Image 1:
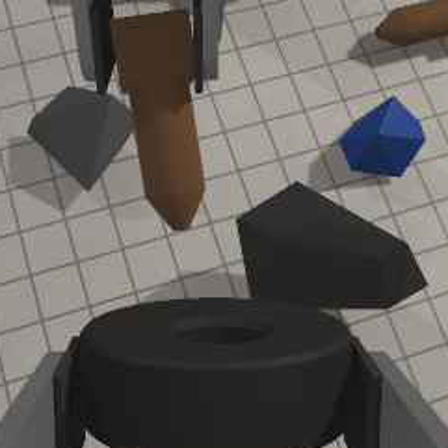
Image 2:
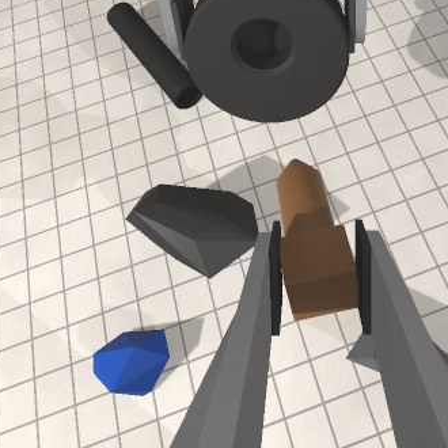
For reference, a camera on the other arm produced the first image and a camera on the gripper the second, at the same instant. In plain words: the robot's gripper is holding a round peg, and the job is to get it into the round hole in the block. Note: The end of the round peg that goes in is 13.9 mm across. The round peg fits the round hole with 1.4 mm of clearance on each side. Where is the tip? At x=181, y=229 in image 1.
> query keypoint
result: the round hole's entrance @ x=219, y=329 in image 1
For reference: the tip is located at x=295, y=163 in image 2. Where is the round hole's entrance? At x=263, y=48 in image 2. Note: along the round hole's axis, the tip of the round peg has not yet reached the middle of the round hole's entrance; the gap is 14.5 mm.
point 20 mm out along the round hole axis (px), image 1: x=218, y=218
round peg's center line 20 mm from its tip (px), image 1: x=167, y=142
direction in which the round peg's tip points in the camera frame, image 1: [0.16, 0.99, 0.04]
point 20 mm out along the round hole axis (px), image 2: x=259, y=85
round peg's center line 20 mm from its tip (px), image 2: x=305, y=211
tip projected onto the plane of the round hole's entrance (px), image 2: x=295, y=134
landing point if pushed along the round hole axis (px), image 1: x=182, y=293
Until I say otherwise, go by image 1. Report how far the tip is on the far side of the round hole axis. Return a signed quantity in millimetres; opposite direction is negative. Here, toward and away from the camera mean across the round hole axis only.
+33
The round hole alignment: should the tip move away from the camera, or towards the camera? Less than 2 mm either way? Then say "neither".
towards
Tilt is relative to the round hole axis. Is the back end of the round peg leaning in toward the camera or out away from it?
away
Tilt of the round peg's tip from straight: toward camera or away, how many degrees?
Toward, 2°
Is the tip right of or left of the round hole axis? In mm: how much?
7 mm left
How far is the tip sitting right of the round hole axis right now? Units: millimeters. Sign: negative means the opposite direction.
-7
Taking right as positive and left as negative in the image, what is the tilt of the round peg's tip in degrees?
9°
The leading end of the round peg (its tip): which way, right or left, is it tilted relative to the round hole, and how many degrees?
Right, 9°
